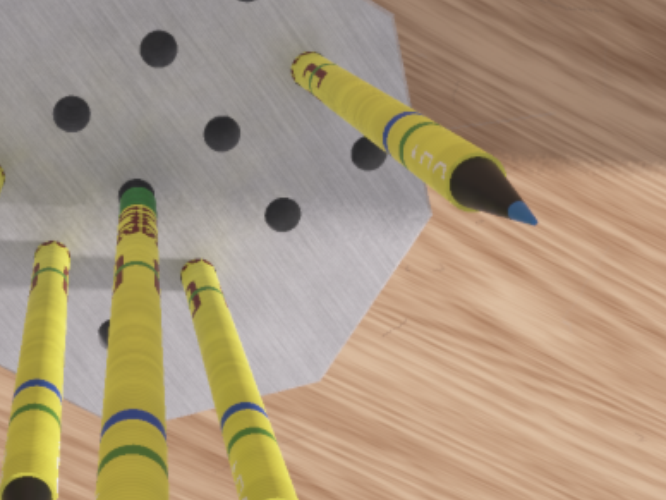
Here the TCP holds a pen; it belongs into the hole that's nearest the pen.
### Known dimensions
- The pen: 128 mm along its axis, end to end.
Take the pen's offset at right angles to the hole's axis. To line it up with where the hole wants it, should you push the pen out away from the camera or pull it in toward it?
Push out
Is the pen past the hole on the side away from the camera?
No
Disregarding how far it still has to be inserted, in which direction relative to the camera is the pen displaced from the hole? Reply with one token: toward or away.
toward
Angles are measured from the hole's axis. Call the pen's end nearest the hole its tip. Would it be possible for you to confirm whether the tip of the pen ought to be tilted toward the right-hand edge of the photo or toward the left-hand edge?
It ought to be tilted toward the left-hand edge.
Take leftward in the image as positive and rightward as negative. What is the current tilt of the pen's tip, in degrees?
-4°
